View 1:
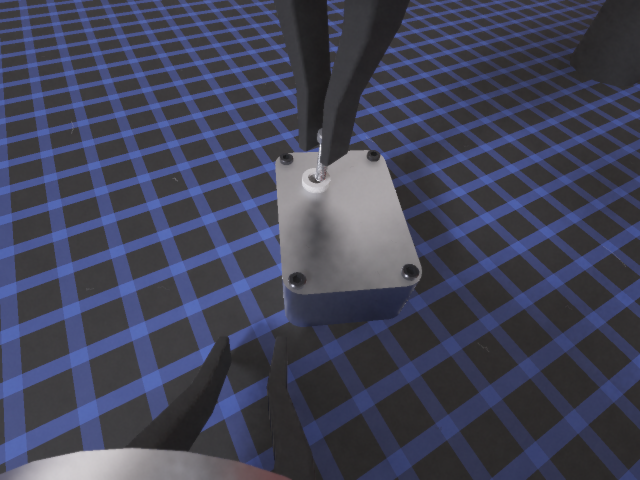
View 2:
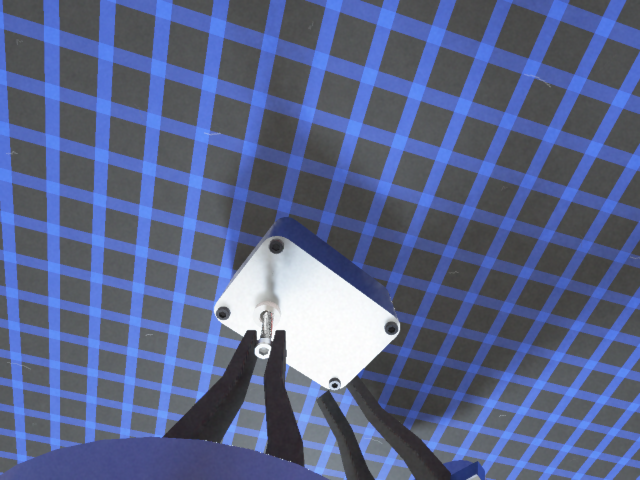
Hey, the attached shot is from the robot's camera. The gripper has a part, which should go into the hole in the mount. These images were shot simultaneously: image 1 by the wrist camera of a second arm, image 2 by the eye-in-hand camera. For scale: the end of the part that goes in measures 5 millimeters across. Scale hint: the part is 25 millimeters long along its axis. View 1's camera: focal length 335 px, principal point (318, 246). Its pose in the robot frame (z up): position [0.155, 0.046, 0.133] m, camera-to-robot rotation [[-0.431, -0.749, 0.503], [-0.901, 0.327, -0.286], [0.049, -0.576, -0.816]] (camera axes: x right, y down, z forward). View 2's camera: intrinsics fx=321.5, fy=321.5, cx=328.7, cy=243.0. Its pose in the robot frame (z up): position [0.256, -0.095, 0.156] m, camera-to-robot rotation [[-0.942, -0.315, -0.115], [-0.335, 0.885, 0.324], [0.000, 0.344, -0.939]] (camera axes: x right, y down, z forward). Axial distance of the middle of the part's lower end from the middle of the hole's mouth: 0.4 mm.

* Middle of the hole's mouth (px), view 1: (316, 177)
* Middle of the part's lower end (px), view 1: (320, 177)
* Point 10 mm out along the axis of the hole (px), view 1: (317, 160)
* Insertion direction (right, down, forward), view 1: [-0.05, 0.58, 0.82]
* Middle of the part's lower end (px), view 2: (269, 315)
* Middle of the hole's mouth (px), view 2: (266, 317)
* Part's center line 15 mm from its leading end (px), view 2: (266, 335)
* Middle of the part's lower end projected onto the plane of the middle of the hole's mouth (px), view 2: (269, 315)
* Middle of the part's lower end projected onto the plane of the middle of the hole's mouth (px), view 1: (320, 178)

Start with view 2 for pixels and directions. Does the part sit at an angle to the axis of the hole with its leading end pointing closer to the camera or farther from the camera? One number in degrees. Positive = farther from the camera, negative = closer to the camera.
2

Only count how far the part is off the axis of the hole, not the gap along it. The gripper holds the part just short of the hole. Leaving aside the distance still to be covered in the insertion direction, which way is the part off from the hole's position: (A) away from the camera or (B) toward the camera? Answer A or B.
B

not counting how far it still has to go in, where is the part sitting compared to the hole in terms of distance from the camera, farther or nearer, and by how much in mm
nearer, 1.4 mm

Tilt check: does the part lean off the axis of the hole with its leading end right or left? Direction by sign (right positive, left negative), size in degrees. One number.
-5

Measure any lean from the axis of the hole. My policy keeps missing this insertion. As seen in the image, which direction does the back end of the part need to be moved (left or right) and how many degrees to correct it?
Left, 5 degrees

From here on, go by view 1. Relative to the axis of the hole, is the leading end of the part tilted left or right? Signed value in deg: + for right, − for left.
-4
